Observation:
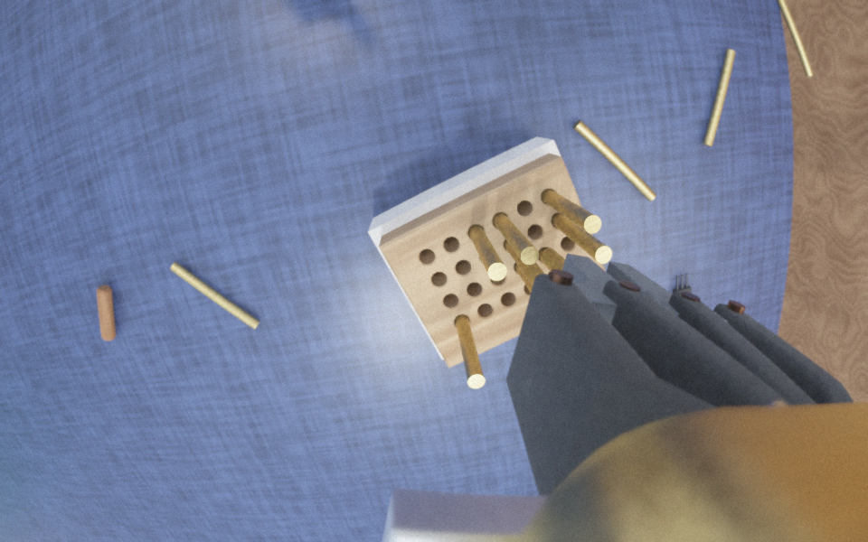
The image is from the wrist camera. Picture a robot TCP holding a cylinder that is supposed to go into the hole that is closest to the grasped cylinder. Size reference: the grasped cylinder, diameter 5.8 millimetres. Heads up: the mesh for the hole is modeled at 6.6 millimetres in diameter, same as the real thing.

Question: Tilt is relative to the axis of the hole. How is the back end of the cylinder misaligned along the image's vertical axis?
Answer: Tilted up
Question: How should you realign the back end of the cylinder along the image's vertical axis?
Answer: Tilt it down
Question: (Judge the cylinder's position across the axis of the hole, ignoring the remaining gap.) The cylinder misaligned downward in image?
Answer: Yes
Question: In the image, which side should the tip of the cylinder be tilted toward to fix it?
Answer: Left
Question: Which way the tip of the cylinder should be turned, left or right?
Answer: It should be turned to the left.
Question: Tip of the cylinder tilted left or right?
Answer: Right
